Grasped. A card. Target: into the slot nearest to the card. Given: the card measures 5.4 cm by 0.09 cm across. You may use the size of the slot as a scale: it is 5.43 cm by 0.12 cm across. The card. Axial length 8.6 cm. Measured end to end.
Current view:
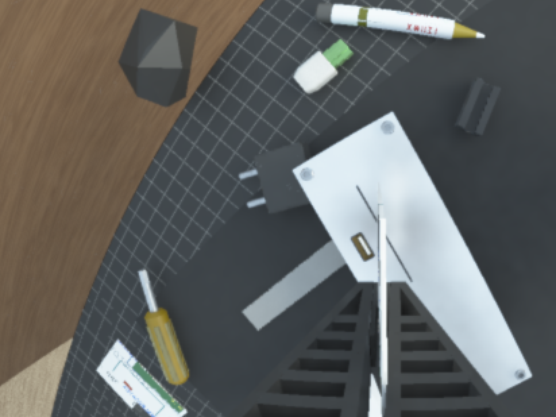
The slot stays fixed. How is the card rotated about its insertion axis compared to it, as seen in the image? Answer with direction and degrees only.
clockwise 29 degrees
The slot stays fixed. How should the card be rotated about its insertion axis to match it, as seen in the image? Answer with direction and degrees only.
counterclockwise 29 degrees
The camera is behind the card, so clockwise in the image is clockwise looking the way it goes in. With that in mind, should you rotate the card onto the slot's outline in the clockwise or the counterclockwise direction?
Rotate it in the counterclockwise direction.
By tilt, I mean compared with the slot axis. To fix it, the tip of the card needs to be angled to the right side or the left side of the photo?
It needs to be angled to the right side.
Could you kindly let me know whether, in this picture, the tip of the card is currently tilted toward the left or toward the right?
The tip is tilted toward the left.
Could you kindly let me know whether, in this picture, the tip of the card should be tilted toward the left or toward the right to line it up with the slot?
The tip should be tilted toward the right.
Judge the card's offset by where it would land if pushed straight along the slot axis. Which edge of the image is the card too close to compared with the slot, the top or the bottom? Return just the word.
top
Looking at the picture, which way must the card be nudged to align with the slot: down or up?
Down
